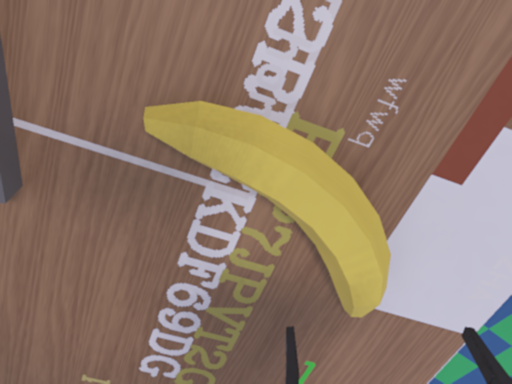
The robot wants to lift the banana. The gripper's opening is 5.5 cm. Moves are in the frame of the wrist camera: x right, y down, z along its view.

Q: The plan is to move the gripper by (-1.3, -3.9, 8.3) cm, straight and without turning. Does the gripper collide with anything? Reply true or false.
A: true
